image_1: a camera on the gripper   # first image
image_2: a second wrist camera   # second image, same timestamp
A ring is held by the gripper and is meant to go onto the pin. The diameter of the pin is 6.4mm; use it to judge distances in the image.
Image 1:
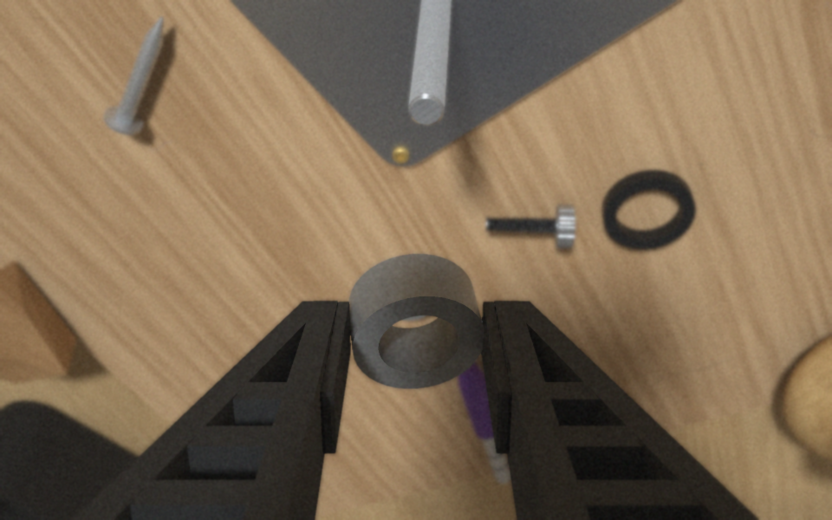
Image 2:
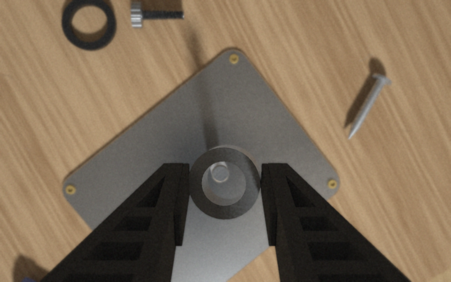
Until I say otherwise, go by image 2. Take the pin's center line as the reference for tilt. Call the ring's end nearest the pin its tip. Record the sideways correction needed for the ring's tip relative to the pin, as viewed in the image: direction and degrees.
Left, 10°
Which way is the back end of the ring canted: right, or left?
It's canted left.
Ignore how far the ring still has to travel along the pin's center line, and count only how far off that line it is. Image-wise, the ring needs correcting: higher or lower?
Lower
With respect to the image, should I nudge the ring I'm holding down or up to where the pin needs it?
down
